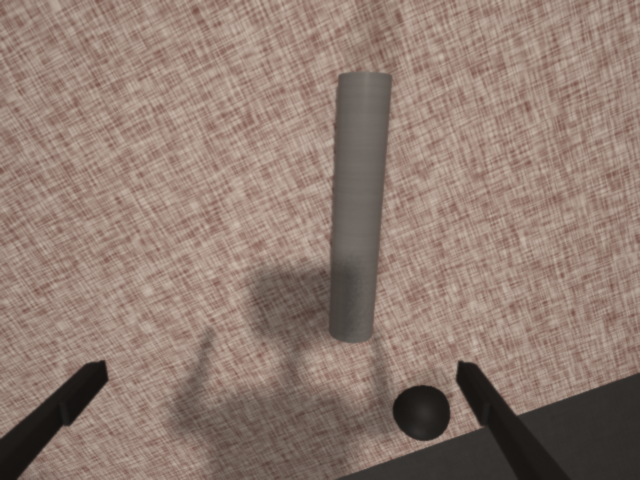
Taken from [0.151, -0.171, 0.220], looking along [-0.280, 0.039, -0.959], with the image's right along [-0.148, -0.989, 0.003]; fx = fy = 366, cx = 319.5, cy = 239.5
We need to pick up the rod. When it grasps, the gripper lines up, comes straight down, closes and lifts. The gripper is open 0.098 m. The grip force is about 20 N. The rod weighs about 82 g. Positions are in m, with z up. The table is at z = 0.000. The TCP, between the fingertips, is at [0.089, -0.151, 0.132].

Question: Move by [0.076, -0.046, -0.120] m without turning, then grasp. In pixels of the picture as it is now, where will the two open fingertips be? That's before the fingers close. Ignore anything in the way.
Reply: [271, 97] and [455, 97]

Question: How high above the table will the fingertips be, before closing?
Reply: 0.012 m

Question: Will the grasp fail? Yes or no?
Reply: No

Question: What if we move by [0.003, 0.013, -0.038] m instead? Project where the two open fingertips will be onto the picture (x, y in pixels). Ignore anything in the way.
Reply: [128, 305] and [385, 306]
